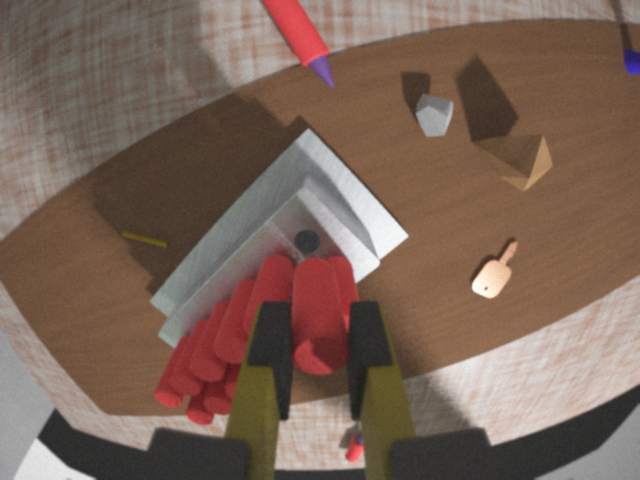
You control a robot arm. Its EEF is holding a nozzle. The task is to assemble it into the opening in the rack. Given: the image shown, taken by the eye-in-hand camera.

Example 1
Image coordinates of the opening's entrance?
(307, 241)
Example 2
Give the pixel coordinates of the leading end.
(312, 256)
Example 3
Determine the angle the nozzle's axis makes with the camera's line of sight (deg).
26
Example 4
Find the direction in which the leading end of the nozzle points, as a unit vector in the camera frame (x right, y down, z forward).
[-0.06, -0.38, 0.92]
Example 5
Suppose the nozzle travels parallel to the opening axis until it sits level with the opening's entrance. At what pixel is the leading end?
(313, 243)
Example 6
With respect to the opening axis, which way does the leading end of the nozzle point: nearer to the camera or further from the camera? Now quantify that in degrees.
2 deg further
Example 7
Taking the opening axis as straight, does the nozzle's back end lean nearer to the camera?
Yes
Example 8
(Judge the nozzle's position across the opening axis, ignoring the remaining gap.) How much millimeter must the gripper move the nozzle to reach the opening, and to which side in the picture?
3 mm to the left
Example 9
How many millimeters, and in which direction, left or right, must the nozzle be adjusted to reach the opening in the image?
3 mm, left
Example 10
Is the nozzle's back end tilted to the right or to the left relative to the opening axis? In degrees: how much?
3 deg right
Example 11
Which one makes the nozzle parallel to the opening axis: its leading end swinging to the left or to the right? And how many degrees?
3 deg right
